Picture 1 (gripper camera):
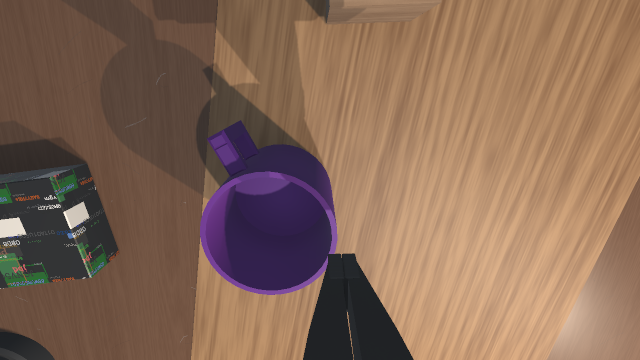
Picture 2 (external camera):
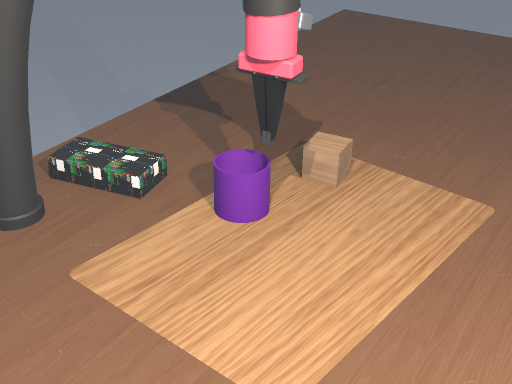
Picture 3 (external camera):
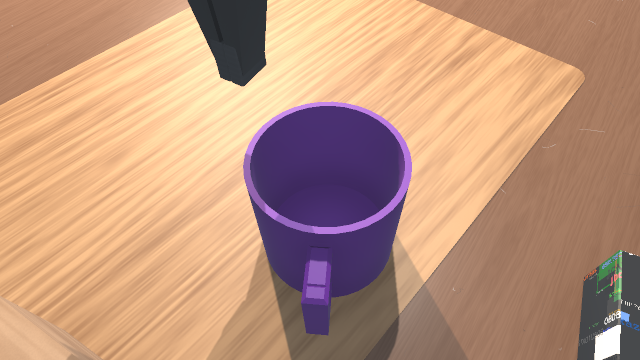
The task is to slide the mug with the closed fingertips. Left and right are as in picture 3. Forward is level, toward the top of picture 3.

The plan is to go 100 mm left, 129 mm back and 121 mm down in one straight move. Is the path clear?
No
